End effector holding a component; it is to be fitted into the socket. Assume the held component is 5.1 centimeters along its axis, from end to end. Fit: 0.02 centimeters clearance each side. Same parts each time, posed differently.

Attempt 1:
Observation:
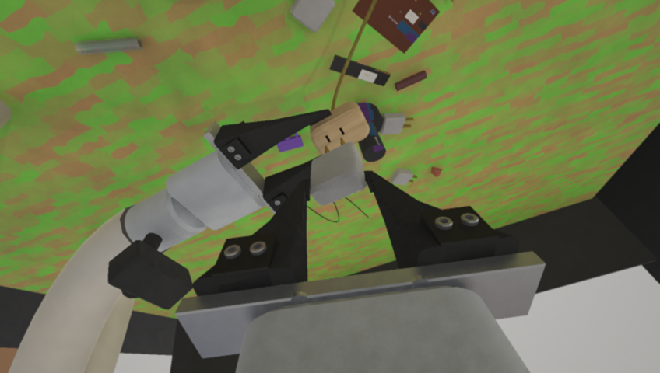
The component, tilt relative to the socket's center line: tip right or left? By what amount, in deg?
5 degrees right

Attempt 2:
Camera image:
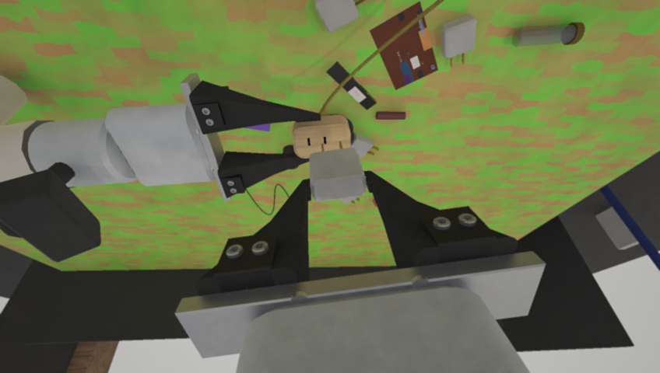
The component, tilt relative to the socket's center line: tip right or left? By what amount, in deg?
1 degree left
